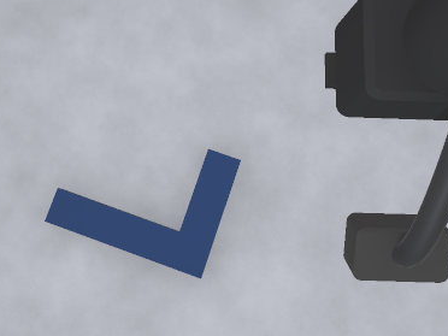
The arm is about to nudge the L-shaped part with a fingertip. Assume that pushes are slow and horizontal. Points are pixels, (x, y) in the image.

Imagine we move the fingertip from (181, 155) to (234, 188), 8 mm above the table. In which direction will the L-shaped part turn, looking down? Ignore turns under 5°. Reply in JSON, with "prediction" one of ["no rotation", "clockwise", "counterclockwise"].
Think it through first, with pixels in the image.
In the image, it goes mostly right.
The center of mass is at (157, 219).
The push's line passes above the center of mass.
Pushing right, above the center of mass, turns it clockwise.
Answer: {"prediction": "clockwise"}
